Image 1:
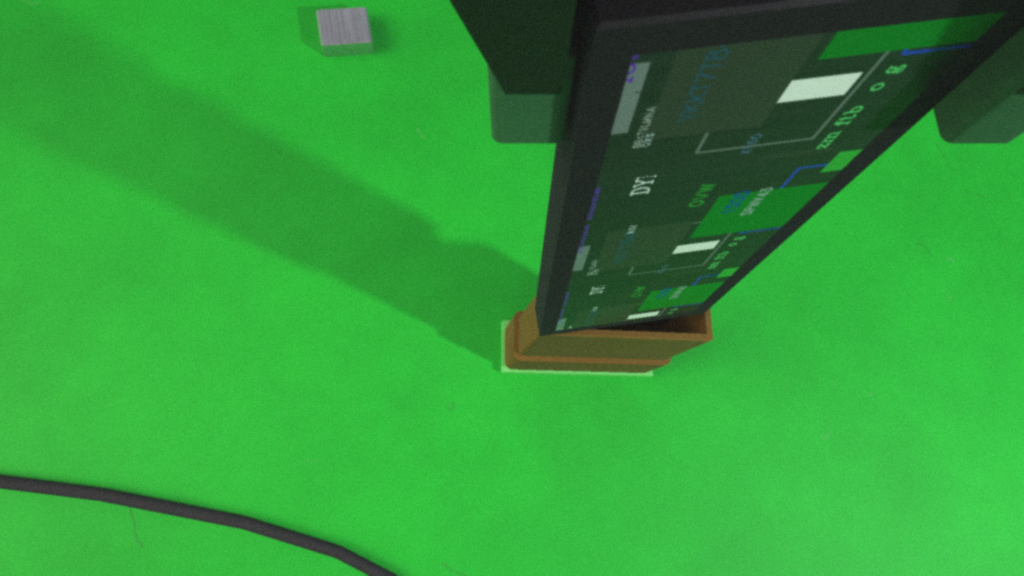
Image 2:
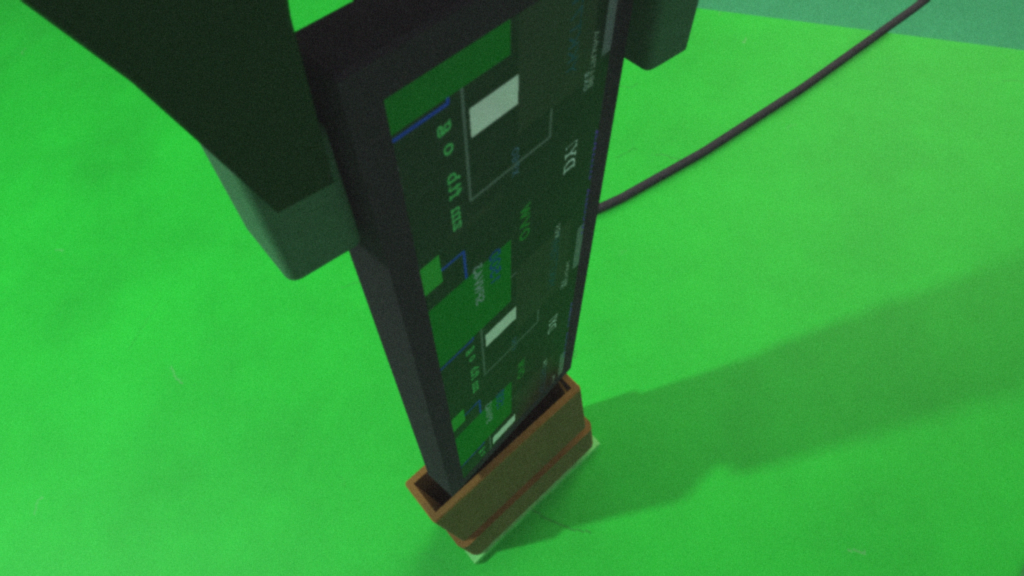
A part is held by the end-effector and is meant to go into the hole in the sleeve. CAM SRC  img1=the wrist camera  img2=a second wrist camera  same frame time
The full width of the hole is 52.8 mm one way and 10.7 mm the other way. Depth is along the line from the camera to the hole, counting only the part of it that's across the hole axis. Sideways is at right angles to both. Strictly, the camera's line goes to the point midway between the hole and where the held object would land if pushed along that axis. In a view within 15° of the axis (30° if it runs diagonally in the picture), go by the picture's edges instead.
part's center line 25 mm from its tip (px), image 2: (502, 380)
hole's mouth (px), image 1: (628, 314)
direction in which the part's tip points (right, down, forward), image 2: [0.00, 0.57, 0.82]
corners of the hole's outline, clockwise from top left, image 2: (413, 483), (547, 364), (571, 387), (435, 512)
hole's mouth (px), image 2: (494, 434)

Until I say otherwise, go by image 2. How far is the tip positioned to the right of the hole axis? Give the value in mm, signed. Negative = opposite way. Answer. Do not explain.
4

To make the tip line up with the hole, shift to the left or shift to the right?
left
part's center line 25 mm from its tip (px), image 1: (634, 285)

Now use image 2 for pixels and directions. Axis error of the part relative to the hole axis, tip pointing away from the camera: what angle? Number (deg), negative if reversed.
0

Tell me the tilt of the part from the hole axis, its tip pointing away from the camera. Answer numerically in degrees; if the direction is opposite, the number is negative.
0
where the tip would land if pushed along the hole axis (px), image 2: (505, 423)

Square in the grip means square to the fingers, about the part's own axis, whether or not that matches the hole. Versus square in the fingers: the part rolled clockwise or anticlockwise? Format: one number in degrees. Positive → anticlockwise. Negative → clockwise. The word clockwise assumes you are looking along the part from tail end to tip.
8
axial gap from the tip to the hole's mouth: 4 mm
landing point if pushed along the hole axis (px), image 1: (614, 314)

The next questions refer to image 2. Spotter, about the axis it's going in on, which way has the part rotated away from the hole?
Counterclockwise

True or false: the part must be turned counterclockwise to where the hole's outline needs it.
False
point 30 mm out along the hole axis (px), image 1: (666, 288)

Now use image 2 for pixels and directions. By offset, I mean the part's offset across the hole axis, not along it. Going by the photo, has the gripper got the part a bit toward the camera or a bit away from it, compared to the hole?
A bit away from the camera, 1 mm.

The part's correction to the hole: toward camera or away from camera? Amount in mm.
Toward camera, 1 mm.
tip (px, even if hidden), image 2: (503, 419)
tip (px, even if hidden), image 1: (618, 311)
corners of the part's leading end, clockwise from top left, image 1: (536, 309), (694, 287), (701, 312), (540, 334)
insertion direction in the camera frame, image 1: [-0.16, 0.28, 0.95]

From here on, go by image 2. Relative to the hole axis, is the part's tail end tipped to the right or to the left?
right

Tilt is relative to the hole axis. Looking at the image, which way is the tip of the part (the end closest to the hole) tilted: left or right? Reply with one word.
left
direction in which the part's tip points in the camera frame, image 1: [0.00, 0.31, 0.95]
